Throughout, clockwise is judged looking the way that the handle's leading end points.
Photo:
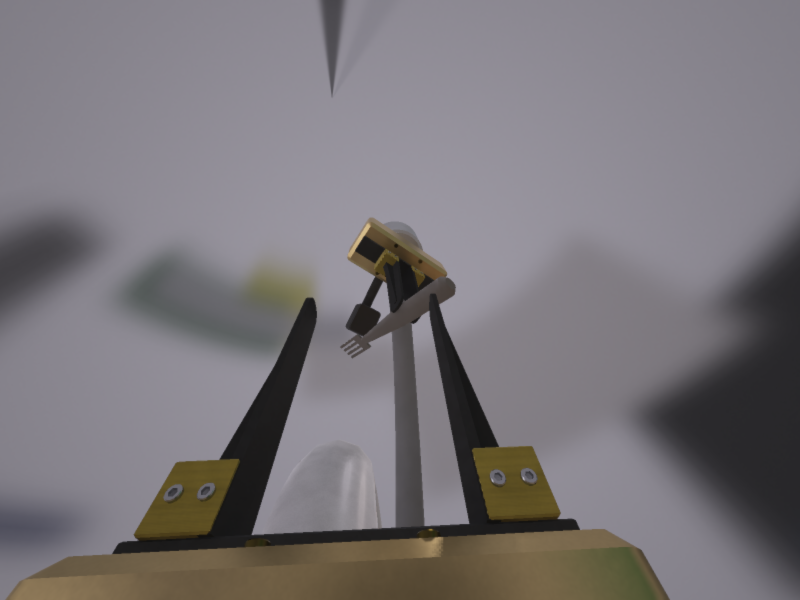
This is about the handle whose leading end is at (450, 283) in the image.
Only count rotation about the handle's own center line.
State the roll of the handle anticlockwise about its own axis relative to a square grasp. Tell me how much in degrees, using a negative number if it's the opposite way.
15
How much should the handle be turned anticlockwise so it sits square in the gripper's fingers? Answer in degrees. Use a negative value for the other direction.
-15
